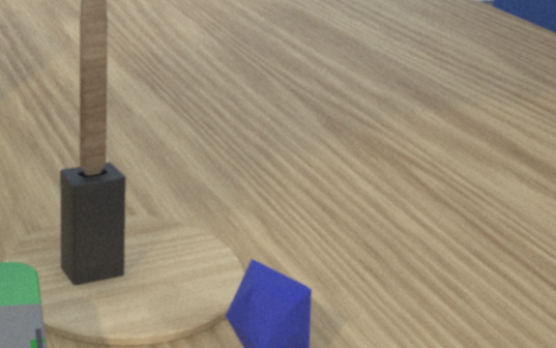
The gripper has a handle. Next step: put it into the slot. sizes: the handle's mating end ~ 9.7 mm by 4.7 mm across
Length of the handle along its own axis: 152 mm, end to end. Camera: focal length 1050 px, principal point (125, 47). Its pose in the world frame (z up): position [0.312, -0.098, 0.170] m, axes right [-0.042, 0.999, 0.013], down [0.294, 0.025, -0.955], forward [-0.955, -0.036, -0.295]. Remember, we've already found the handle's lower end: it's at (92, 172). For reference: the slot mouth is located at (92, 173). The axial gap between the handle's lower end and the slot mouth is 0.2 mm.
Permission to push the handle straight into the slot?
Yes. It's lined up and straight, so slide it straight in.

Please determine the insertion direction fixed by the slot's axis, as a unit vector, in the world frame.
[0.00, 0.00, -1.00]

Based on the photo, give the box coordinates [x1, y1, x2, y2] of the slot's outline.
[78, 168, 107, 177]

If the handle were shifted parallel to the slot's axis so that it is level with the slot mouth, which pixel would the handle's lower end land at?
(92, 173)

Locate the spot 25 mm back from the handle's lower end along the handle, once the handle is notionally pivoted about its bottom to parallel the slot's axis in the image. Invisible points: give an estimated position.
(93, 106)
